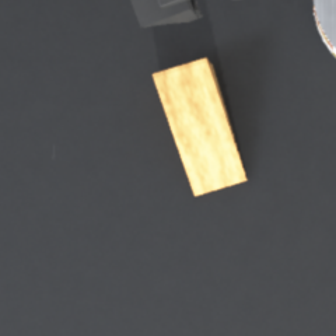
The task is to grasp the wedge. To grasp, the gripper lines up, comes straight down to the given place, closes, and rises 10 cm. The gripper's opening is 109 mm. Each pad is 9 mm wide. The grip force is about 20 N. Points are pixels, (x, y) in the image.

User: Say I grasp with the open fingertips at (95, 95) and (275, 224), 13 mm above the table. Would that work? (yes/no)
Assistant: no
